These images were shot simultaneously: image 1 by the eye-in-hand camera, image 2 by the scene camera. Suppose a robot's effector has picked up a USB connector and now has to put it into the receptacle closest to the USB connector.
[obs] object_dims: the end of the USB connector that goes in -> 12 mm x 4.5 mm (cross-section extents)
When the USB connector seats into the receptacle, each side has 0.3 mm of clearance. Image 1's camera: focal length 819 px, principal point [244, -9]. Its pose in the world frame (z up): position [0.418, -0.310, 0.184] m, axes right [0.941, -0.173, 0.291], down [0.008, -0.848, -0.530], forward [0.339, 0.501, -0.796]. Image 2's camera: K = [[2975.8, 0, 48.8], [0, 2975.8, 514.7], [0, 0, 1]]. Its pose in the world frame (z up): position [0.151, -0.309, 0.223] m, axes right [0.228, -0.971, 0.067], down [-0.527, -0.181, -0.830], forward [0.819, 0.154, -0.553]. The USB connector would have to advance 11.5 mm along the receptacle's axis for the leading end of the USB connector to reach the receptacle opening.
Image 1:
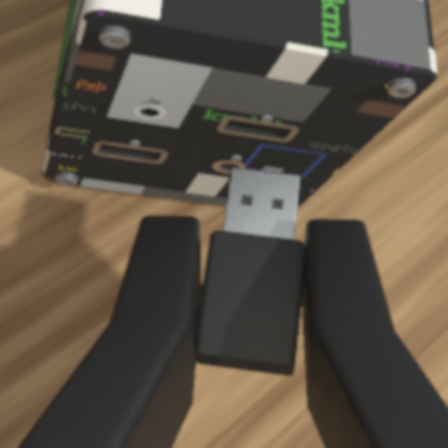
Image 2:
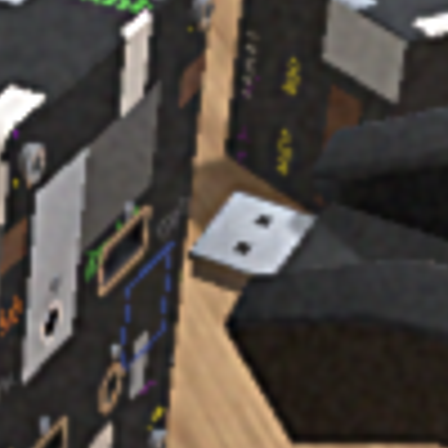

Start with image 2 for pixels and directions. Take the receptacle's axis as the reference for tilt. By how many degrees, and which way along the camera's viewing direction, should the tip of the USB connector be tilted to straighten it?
4.5° toward the camera
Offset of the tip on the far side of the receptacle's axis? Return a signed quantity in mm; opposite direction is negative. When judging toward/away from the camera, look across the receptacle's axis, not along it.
-3
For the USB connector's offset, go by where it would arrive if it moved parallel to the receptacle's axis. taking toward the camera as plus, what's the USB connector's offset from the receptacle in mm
+3 mm
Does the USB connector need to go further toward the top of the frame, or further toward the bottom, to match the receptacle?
Further toward the bottom
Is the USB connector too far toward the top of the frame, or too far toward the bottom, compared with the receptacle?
Too far toward the top
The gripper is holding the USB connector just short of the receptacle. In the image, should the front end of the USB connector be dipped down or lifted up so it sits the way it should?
down
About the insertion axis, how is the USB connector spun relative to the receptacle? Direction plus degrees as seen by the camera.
CCW 16.8°
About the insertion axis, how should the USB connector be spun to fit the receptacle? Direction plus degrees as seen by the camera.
CW 16.8°
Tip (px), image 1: [265, 176]
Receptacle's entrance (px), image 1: [257, 129]
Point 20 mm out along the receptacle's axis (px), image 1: [255, 233]
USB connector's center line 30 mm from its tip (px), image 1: [245, 356]
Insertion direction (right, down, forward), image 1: [0.03, -0.83, 0.56]
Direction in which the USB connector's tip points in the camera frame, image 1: [0.12, -0.81, 0.58]
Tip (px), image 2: [212, 234]
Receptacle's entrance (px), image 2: [123, 250]
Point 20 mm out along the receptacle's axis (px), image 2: [272, 293]
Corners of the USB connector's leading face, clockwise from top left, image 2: [235, 190], [236, 217], [189, 278], [187, 251]
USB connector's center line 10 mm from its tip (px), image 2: [285, 258]
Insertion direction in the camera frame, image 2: [-0.90, -0.29, 0.32]
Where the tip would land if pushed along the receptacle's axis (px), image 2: [126, 210]
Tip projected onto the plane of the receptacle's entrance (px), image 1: [266, 117]
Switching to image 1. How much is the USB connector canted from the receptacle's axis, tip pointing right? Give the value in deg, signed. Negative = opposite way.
5.2
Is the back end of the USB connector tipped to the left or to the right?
left
